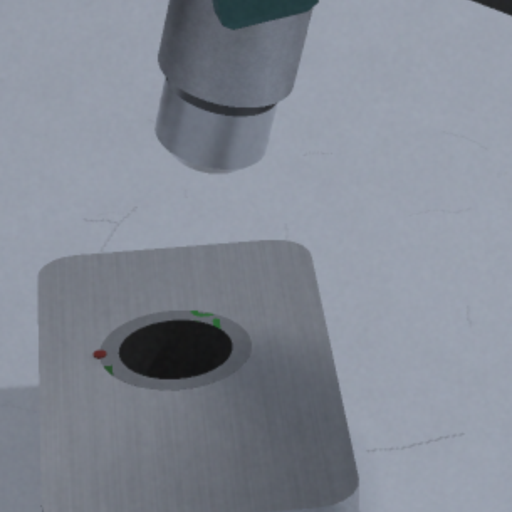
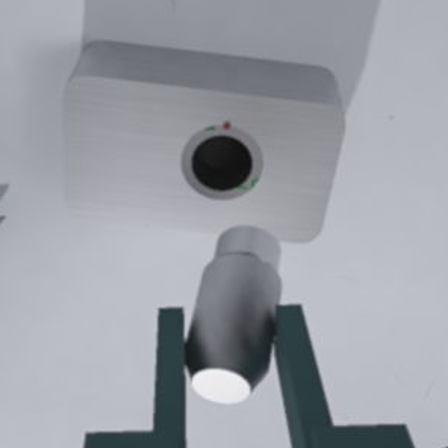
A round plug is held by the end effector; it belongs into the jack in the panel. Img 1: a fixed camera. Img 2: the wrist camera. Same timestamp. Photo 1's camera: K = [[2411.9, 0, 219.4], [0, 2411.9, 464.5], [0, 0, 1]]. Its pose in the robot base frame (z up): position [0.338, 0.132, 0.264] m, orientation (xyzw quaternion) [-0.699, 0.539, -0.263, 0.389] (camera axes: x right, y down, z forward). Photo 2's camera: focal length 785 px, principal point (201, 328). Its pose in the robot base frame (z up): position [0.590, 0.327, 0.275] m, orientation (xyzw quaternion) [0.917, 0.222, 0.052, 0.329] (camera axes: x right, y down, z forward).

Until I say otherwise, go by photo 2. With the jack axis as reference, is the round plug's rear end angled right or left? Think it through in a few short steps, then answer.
Tip at (250, 242)
30 mm back along its center line: (231, 333)
If it were straight, that would be at (249, 313)
The difference has a component of 17.3 px left
At about 4.35 px/mm, that's 17.3 / 4.35 = 4.0 mm
Its rear end leans asin(4.0 / 30) = 8° that way, so its tip points right
Final answer: Left
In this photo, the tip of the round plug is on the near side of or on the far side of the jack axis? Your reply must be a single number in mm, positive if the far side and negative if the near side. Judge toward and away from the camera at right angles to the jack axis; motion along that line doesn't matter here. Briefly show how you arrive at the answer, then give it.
Photo 2: tip at (250, 242), jack at (221, 163)
Photo 1: tip at (207, 151), jack at (175, 349)
Let g be the gap along the axis, d the offset away from photo 2's camera, and s the offset to the right in photo 2
s ≈ 8.2 mm
In photo 2 it looks 19.3 mm out along the axis: 0.45 g + 0.89 d - 0.04 s = 19.3
In photo 1 it looks 28.6 mm out along the axis: 0.86 g + 0.06 d + 0.51 s = 28.6
Solving: g = 27.8 mm, d = 8.0 mm
Final answer: 8.0
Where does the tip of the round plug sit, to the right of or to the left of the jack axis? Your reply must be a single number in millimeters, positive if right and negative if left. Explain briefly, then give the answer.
Tip at (250, 242), jack at (221, 163)
Gap along the axis ≈ 28.0 mm
Pushed straight in, it lands at (250, 189)
Its miss has a component of 29.1 px right
Scale that way ≈ 3.56 px/mm
Offset = 29.1 / 3.56 = 8.2 mm
Final answer: 8.2
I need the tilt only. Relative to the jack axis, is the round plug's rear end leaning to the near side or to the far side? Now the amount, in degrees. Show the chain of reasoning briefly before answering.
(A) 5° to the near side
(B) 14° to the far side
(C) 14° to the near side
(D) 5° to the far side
If it were straight, the round plug would be seen about 32° from end-on
It's seen about 46° from end-on
Its rear end leans 46 - 32 = 14° to the far side, so its tip points to the near side
Final answer: B
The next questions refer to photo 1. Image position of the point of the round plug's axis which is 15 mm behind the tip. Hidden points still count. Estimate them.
(227, 63)
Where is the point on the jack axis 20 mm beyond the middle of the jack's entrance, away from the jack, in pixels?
(167, 232)
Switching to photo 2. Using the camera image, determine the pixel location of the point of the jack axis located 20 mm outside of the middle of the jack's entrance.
(219, 199)
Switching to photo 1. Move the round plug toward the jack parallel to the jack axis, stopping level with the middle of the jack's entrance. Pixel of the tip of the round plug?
(217, 315)
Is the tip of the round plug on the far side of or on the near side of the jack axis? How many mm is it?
Far side, 9.1 mm
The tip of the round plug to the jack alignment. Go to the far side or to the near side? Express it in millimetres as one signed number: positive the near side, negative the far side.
9.1
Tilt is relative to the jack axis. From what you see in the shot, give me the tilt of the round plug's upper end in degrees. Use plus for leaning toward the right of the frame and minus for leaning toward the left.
14°
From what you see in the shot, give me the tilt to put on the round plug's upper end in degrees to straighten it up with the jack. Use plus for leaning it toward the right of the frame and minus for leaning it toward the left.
-14°
